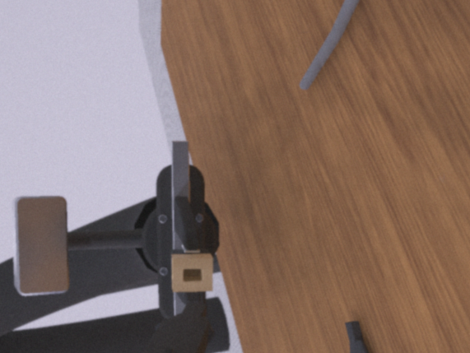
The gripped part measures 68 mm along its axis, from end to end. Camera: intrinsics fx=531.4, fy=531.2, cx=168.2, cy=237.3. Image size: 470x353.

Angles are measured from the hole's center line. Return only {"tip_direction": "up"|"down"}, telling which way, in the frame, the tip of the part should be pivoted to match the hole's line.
{"tip_direction": "down"}

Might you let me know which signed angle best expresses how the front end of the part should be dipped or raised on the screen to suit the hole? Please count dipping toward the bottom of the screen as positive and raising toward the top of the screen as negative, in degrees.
+8°

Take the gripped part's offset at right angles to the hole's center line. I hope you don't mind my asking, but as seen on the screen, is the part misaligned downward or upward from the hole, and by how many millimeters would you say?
Downward, 6.8 mm

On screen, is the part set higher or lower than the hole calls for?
lower

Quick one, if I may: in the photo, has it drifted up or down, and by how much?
Down, 6.8 mm

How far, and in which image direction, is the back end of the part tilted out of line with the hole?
15° to the left

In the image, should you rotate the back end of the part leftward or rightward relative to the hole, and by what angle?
Rightward, 15°

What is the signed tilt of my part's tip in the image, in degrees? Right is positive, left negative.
15°
